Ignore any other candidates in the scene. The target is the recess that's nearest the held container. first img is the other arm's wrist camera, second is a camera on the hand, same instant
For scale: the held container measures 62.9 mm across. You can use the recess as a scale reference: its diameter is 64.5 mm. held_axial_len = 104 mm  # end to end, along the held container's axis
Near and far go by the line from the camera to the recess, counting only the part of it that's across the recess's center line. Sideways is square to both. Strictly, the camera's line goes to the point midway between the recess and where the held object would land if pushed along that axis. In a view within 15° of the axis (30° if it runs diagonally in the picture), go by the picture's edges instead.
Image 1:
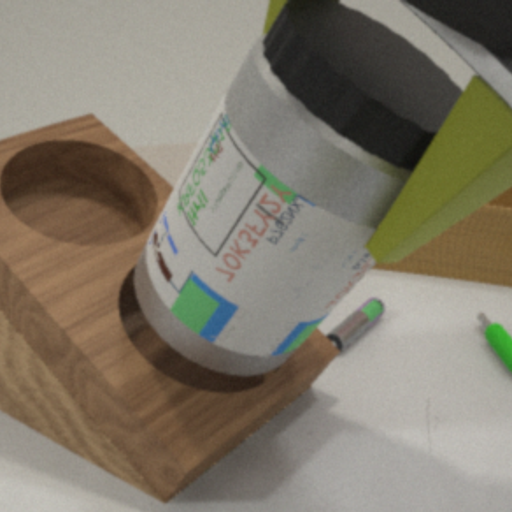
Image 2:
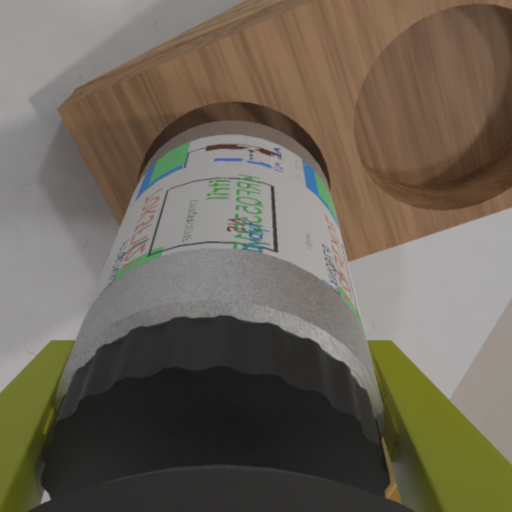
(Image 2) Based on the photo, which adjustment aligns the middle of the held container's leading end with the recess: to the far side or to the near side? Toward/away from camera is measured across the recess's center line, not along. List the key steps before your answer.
Image 2: leading end at (232, 212), recess at (233, 198)
Image 1: leading end at (218, 301), recess at (206, 316)
Let g be the gap along the axis, d the offset away from image 2's camera, and s the offset to the right in image 2
s ≈ -0.3 mm
In image 2 it looks 4.6 mm out along the axis: 0.39 g + 0.92 d = 4.6
In image 1 it looks 6.5 mm out along the axis: 0.69 g + 0.52 d + 0.5 s = 6.5
Solving: g = 8.6 mm, d = 1.3 mm
Answer: Near side

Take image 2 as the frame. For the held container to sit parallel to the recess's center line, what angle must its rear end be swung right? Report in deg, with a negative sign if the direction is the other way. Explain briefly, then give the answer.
Leading end at (232, 212)
50 mm back along its center line: (226, 306)
If it were straight, that would be at (233, 296)
The difference has a component of 7.8 px left
At about 4.02 px/mm, that's 7.8 / 4.02 = 1.9 mm
Its rear end leans asin(1.9 / 50) = 2° that way, so its leading end points right
Answer: 2

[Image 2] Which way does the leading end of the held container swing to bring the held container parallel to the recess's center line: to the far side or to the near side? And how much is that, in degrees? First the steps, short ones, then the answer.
Leading end at (232, 212)
50 mm back along its center line: (226, 306)
If it were straight, that would be at (233, 296)
The difference has a component of 10.0 px to the far side
At about 3.39 px/mm, that's 10.0 / 3.39 = 2.9 mm
Its rear end leans asin(2.9 / 50) = 3° that way, so its leading end points to the near side
Answer: Far side, 3°

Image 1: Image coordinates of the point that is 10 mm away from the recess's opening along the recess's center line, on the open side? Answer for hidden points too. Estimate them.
(215, 298)

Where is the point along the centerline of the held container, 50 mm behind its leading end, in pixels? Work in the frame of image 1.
(287, 202)

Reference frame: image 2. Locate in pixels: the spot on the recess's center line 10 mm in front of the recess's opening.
(233, 210)

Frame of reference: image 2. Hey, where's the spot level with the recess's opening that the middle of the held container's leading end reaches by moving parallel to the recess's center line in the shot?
(232, 202)

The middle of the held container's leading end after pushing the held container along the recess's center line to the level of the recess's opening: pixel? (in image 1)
(209, 316)

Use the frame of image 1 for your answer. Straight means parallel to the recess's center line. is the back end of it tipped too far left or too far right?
right

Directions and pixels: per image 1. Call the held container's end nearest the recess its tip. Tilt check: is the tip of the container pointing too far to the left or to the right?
left
